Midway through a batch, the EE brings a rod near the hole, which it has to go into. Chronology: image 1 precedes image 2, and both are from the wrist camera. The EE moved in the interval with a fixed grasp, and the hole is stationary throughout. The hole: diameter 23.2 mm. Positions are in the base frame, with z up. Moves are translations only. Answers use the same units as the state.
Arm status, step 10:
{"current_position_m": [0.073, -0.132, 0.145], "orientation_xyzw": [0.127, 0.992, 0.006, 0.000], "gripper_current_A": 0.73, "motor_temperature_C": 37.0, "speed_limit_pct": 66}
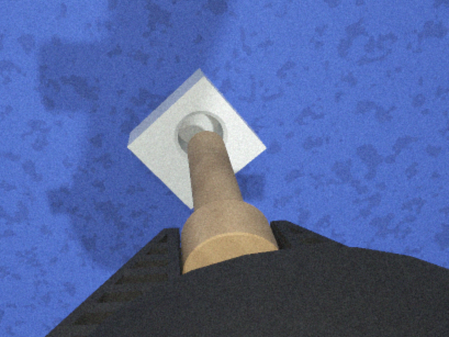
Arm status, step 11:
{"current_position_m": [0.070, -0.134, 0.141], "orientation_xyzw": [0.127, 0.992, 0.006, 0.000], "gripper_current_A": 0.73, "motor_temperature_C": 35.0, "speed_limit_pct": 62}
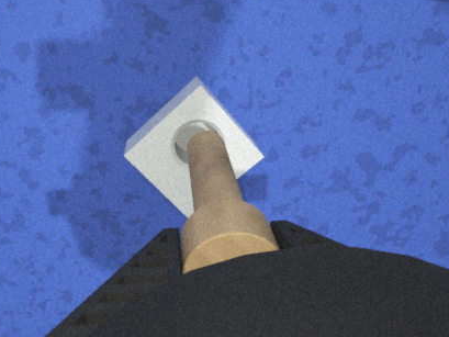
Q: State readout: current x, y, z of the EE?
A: [0.070, -0.134, 0.141]
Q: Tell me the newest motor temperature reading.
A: 35.0 C
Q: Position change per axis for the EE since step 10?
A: [-0.003, -0.002, -0.004]
